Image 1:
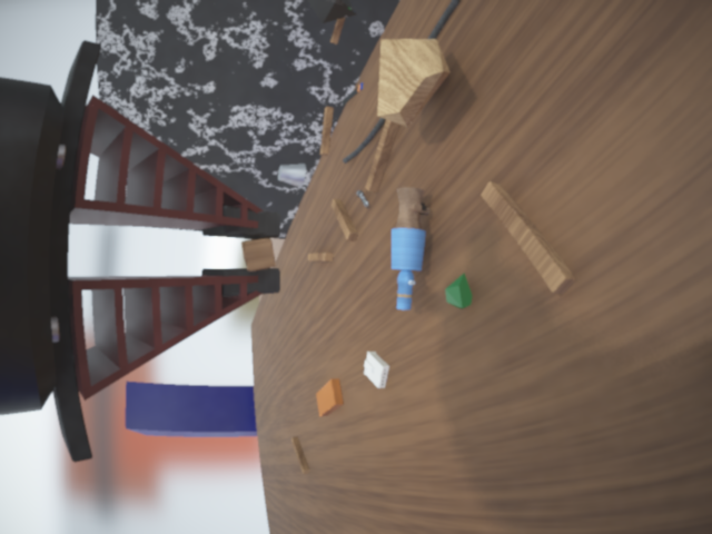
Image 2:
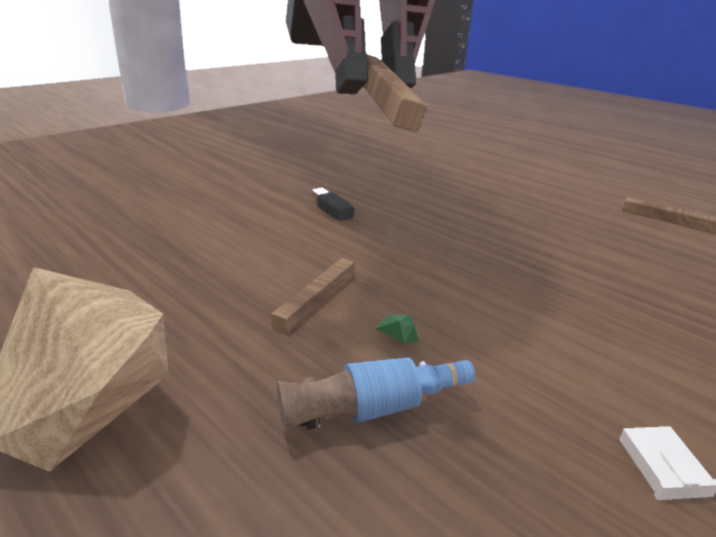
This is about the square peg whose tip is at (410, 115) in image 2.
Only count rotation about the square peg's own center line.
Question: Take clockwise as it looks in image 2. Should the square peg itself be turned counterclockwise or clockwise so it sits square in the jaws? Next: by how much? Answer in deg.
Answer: counterclockwise, 10°
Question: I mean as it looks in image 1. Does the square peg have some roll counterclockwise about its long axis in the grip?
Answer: yes
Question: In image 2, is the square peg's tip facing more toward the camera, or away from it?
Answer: toward
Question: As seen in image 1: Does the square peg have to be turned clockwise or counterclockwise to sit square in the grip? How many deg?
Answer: clockwise, 10°
